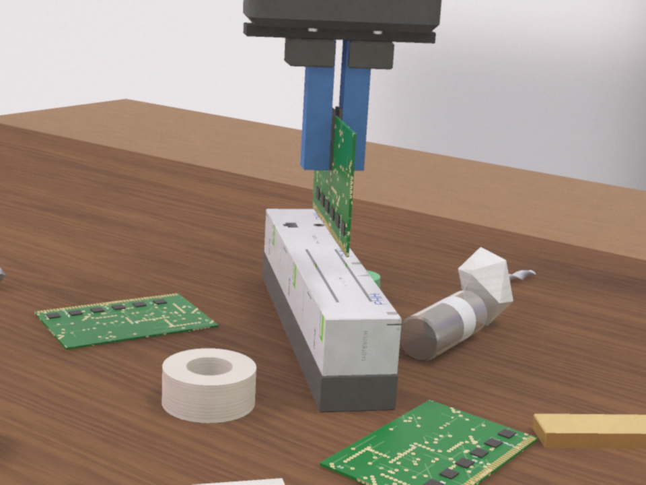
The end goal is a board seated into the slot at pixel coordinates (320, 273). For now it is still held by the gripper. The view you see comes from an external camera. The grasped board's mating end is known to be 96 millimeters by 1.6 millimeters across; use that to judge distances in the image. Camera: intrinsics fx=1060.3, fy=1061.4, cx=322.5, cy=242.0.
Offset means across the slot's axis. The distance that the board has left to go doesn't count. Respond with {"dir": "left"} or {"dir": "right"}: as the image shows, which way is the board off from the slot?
{"dir": "right"}

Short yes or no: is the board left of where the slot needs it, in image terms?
No

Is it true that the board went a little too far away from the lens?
No

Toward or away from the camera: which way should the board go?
Away from the camera

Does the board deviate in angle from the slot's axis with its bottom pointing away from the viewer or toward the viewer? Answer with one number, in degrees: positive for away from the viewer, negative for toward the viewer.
1

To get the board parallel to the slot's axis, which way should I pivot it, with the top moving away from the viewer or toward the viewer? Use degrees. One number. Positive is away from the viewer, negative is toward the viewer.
1

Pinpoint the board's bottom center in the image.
(329, 230)

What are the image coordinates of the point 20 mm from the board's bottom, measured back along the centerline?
(331, 195)

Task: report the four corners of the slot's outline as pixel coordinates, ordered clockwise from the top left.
(305, 250), (308, 250), (338, 300), (335, 300)

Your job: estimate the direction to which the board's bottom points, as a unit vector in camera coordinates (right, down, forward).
[-0.05, 0.96, 0.29]

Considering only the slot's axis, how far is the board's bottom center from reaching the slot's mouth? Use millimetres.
29.2 mm

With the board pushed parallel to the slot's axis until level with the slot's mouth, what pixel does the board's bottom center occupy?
(326, 280)
